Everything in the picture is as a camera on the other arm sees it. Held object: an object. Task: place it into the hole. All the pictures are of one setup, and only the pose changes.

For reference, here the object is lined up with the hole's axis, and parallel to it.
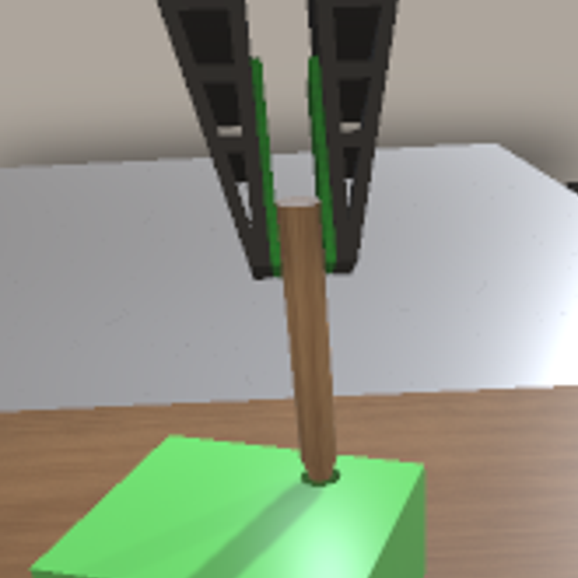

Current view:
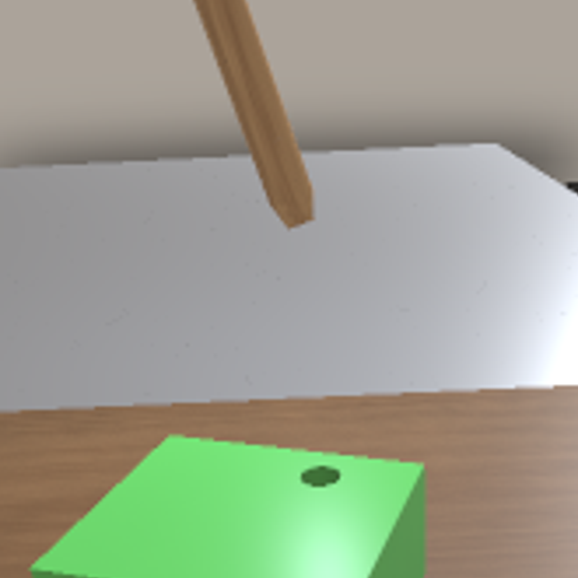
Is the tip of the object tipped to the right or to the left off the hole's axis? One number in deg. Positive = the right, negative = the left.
16

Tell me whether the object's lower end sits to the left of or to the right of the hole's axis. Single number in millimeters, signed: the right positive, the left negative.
0.3

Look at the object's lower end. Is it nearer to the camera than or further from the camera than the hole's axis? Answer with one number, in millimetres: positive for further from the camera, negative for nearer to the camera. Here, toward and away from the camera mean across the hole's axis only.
-6.6

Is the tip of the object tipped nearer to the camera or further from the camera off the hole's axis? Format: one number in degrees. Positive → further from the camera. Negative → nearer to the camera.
-13
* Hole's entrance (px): (320, 476)

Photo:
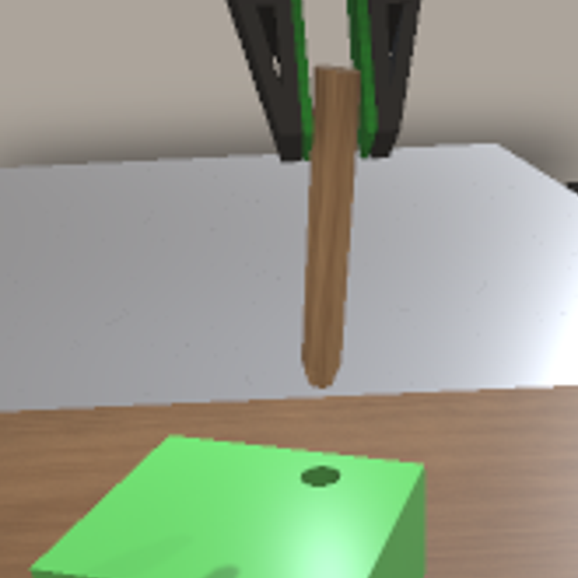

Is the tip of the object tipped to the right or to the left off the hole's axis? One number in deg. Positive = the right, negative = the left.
-7

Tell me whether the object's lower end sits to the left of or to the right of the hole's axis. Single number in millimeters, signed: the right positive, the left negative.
1.5

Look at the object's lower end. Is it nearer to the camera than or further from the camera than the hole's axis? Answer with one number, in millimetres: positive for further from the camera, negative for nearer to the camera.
0.3

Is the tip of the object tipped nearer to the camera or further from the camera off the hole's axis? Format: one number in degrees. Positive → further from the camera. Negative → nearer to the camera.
0
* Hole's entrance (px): (320, 476)

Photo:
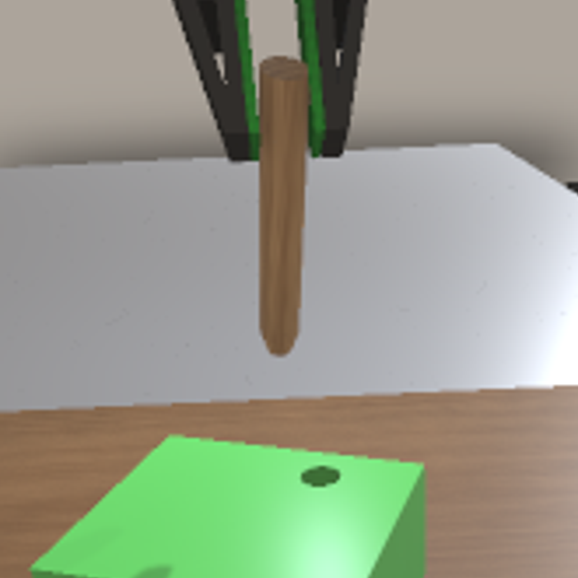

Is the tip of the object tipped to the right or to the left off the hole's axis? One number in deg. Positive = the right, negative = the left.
-6

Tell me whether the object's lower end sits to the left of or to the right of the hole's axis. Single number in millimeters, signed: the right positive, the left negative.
-5.9

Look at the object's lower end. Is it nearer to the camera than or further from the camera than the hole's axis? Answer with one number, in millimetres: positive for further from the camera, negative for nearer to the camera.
9.6

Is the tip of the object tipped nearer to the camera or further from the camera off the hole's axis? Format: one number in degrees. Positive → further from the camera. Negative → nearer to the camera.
19
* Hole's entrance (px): (320, 476)

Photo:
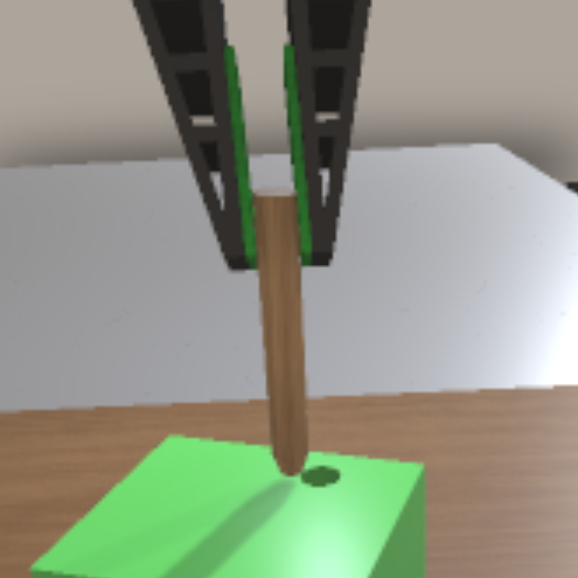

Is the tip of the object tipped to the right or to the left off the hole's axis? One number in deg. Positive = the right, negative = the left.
-2

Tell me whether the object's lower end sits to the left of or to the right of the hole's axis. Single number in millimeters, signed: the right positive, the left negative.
-5.9

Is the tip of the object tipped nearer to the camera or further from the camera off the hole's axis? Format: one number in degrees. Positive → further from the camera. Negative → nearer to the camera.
-1
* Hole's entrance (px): (320, 476)

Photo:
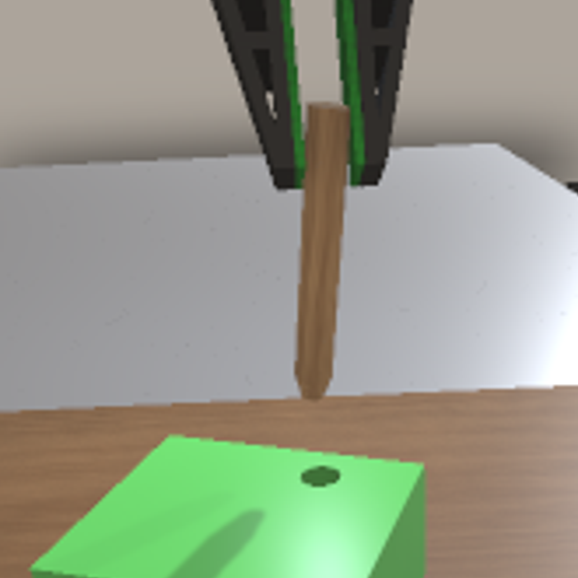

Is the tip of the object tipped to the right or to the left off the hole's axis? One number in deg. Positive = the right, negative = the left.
-8

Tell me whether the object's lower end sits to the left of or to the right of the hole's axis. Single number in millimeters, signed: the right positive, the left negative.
-0.3

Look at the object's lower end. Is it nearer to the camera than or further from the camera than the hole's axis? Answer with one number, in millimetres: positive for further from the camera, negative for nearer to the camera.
8.6
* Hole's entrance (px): (320, 476)

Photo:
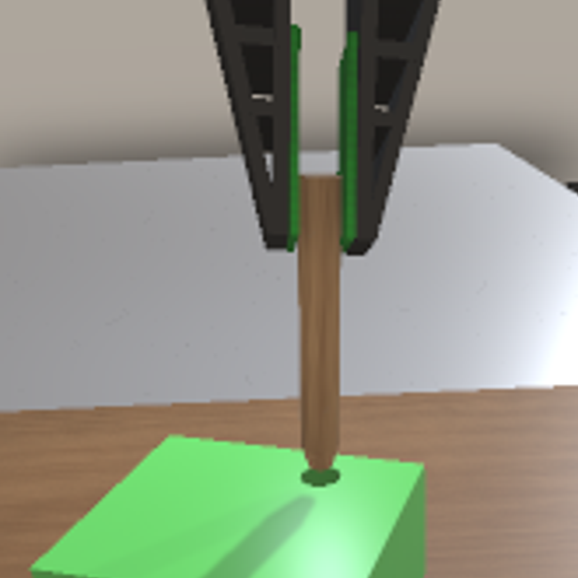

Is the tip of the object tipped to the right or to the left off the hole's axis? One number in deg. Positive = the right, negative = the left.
-4

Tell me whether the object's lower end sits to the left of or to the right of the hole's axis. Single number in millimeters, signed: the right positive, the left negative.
0.1

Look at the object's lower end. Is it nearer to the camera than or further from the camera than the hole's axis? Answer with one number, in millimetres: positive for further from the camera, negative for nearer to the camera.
-3.4

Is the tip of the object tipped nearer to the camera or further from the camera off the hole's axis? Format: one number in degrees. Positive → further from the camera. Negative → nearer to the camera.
-6
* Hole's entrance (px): (320, 476)

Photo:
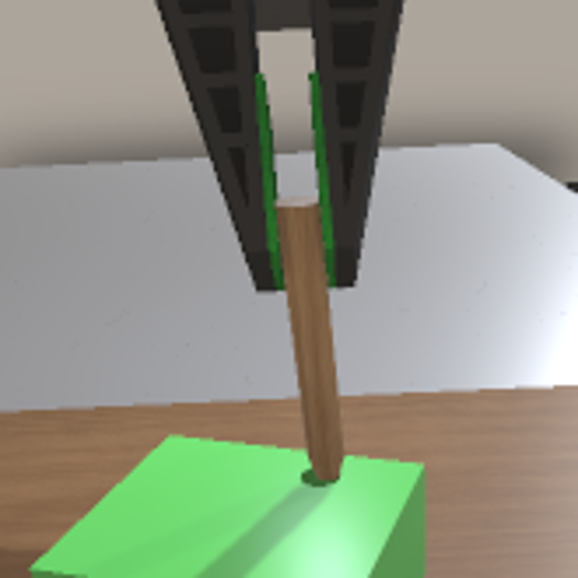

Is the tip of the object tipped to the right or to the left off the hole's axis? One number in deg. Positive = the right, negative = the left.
2

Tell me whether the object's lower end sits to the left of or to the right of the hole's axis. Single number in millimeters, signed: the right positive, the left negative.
1.7

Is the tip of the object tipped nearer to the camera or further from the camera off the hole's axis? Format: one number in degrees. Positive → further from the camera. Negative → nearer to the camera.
0
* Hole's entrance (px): (320, 476)
